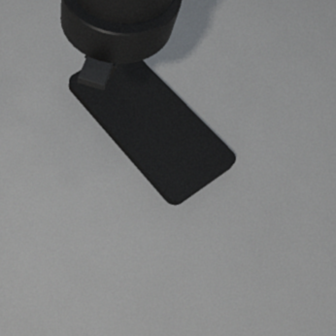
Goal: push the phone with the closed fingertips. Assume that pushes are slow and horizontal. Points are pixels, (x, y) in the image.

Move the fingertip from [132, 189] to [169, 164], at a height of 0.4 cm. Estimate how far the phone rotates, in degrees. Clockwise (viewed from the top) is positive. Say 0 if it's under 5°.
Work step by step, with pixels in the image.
In the image, it goes mostly right.
The center of mass is at [147, 119].
The push's line passes below the center of mass.
Pushing right, below the center of mass, turns it counterclockwise.
Answer: -17
